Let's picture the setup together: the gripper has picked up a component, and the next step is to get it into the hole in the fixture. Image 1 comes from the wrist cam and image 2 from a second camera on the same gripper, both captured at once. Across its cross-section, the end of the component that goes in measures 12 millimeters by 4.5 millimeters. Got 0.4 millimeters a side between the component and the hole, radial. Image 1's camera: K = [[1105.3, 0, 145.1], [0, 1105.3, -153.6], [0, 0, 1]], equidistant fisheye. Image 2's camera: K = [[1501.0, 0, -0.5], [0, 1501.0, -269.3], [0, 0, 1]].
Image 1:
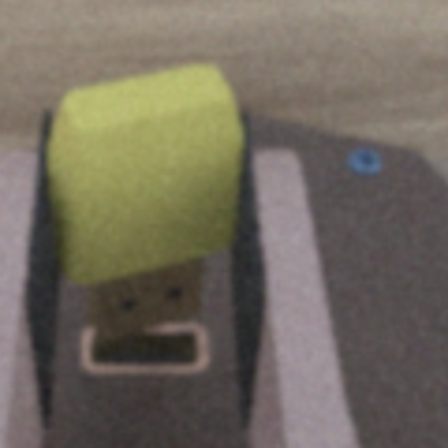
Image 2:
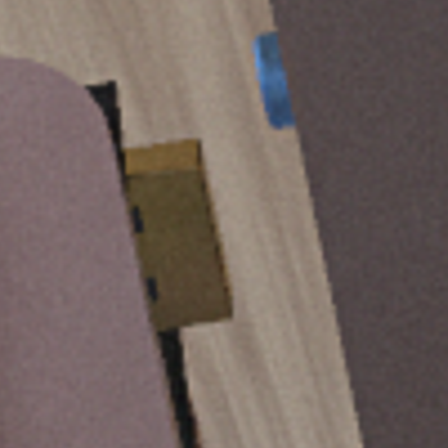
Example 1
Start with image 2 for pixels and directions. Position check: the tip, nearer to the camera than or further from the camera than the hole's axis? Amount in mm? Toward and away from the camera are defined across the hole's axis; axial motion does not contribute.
nearer, 1.1 mm
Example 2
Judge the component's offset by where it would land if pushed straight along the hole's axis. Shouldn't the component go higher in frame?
Yes
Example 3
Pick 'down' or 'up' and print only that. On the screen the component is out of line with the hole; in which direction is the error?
down
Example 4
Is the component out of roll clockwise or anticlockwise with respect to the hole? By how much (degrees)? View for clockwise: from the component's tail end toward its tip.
anticlockwise, 20°
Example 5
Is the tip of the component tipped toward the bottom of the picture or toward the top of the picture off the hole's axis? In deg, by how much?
0°
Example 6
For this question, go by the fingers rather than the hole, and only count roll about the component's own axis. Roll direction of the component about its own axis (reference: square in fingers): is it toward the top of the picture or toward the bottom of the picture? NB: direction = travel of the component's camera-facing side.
up
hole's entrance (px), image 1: [144, 348]
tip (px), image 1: [143, 316]
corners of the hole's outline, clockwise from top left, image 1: [91, 331], [198, 331], [199, 365], [89, 365]
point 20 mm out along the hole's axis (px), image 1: [144, 233]
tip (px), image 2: [217, 227]
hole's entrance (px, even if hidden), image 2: [328, 190]
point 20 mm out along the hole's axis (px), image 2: [54, 229]
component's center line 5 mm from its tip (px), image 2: [147, 237]
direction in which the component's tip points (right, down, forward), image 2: [0.97, -0.20, -0.15]
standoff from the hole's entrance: 8.1 mm
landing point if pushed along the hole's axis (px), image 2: [332, 211]
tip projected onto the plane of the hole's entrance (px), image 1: [143, 360]
